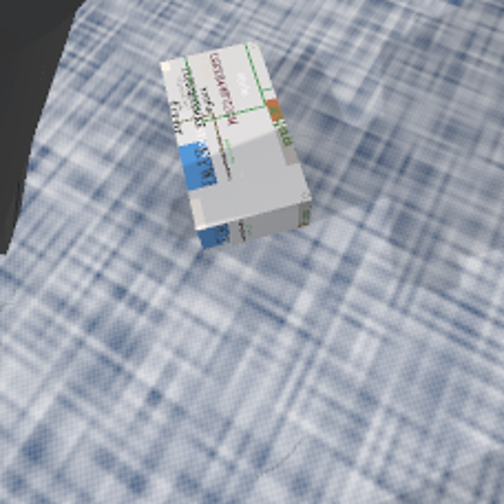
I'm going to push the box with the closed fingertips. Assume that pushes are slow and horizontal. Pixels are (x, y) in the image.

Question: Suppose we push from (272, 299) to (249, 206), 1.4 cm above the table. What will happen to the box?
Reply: It slides along with almost no turn.
